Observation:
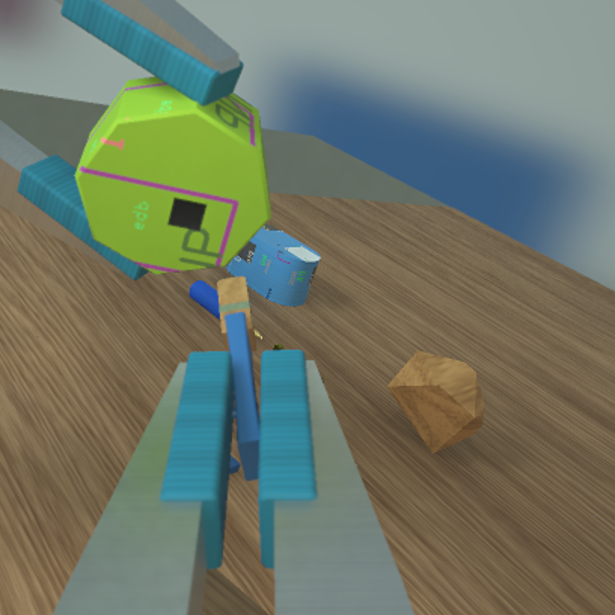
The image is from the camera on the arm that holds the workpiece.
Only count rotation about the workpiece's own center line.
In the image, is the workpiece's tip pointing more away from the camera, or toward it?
Away
